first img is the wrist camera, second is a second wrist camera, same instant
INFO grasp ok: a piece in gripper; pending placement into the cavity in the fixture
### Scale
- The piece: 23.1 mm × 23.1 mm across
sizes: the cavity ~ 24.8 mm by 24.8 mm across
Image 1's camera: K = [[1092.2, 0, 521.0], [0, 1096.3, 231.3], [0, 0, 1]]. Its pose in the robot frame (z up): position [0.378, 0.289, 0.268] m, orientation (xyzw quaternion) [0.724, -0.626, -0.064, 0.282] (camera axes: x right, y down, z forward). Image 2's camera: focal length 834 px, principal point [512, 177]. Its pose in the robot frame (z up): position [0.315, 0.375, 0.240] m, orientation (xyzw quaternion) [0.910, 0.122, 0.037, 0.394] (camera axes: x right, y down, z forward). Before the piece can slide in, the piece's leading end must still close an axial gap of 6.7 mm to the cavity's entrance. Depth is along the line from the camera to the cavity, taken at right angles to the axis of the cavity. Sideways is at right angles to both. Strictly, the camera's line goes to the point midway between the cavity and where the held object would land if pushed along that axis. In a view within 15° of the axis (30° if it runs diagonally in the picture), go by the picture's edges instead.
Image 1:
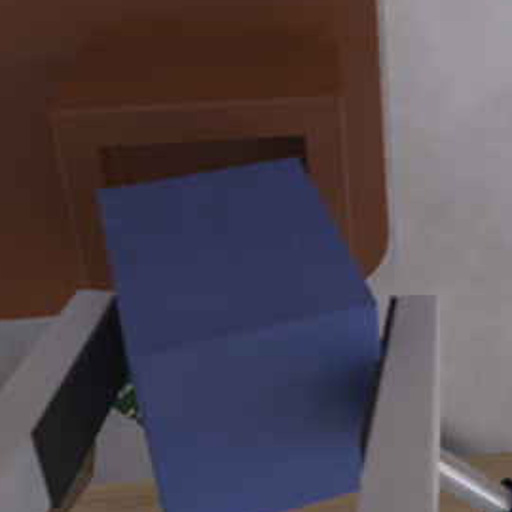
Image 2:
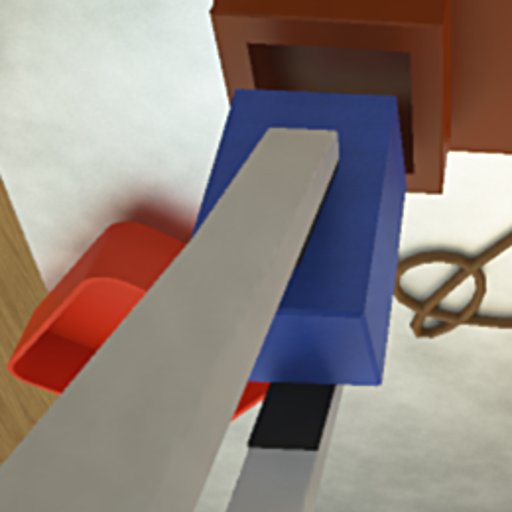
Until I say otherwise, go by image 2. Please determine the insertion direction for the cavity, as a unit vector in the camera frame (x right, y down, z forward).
[0.02, -0.66, 0.75]

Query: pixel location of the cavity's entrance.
[335, 112]

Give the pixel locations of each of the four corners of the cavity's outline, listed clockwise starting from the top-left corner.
[246, 42], [410, 52], [414, 174], [269, 166]

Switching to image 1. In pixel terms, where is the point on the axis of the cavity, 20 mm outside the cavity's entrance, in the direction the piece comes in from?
[204, 316]

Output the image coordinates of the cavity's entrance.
[215, 228]

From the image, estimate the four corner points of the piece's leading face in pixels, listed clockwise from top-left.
[102, 192], [291, 160], [308, 309], [136, 347]

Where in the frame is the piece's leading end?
[212, 255]

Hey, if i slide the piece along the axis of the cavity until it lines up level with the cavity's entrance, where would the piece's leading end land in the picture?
[216, 228]

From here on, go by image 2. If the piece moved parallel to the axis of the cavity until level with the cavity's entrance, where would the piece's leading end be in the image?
[335, 113]

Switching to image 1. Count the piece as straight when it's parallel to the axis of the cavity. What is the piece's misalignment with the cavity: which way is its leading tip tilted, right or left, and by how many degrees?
Left, 13 degrees

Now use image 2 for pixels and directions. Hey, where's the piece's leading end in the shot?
[327, 139]

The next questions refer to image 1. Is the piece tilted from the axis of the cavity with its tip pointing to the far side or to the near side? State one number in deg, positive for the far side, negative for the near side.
3

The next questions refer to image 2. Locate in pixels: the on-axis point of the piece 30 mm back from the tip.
[292, 314]
